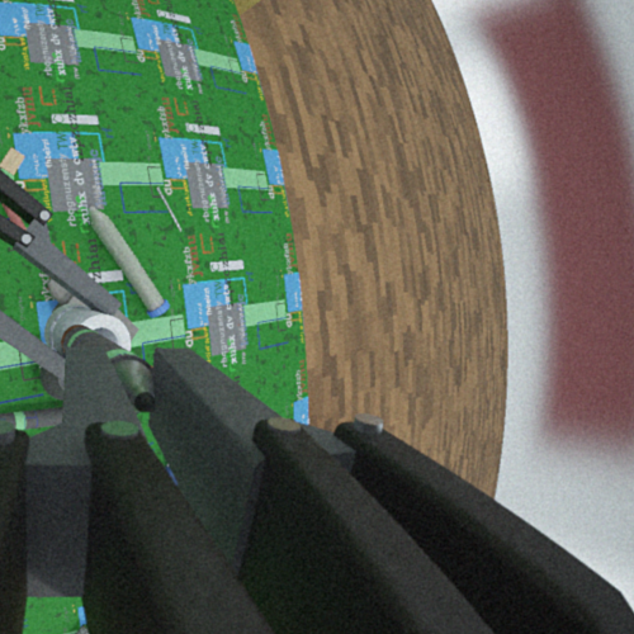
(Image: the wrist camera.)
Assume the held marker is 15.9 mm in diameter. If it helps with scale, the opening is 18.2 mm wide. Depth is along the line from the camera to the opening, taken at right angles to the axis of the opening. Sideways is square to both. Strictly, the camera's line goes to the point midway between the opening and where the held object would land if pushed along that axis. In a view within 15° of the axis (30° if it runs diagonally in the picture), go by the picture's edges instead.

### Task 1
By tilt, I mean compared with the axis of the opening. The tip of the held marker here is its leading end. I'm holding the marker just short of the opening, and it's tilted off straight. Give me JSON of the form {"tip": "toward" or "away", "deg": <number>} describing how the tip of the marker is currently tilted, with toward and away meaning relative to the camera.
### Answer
{"tip": "away", "deg": 10}
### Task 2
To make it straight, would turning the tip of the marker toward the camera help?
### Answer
Yes
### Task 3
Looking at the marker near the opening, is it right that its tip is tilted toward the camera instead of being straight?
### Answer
No
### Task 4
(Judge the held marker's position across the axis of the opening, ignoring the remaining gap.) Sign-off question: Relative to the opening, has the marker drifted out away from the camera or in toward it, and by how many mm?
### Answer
In toward the camera, 15.9 mm
